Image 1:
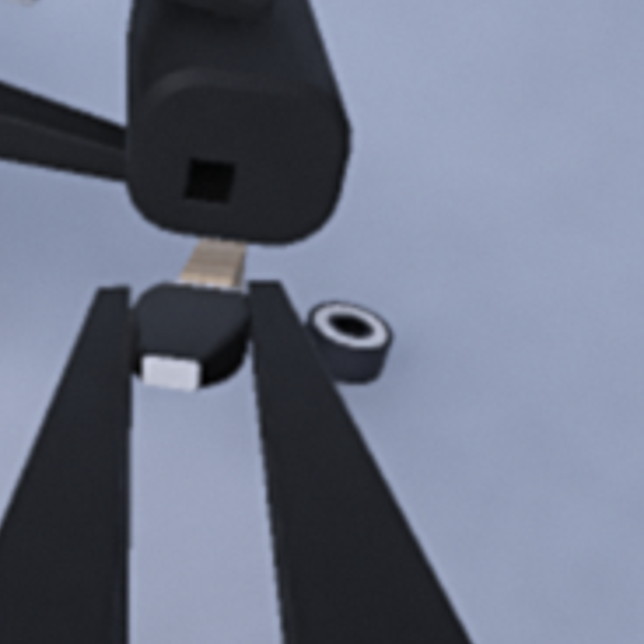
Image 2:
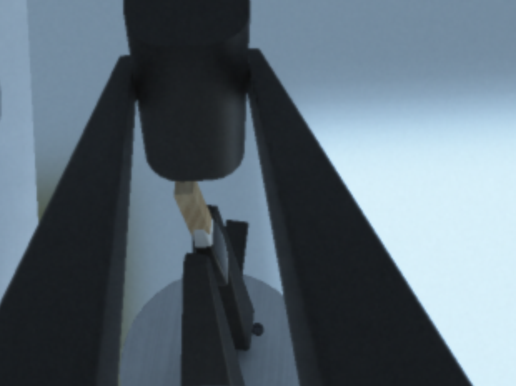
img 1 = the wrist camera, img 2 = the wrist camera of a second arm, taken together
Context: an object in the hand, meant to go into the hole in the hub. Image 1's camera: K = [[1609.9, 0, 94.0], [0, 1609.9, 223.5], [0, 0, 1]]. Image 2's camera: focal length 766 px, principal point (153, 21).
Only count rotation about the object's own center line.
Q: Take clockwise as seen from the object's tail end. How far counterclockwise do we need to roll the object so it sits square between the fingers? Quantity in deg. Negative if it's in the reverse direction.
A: 8
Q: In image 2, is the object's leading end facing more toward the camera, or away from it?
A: Toward
